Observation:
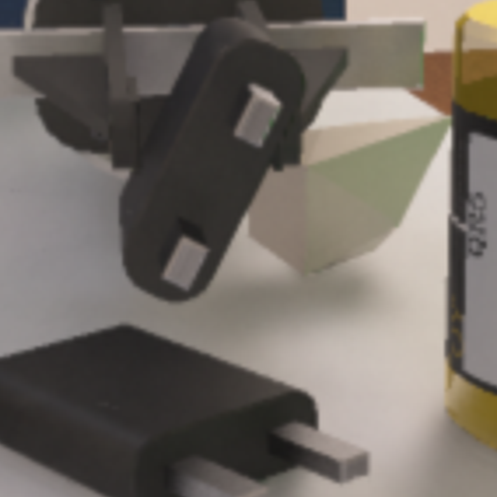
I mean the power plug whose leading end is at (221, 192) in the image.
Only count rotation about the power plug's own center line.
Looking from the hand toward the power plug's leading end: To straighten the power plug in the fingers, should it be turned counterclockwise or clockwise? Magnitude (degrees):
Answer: clockwise, 27°
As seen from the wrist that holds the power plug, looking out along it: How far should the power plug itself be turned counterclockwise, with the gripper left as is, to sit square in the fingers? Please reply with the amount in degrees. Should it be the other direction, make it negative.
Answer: -27
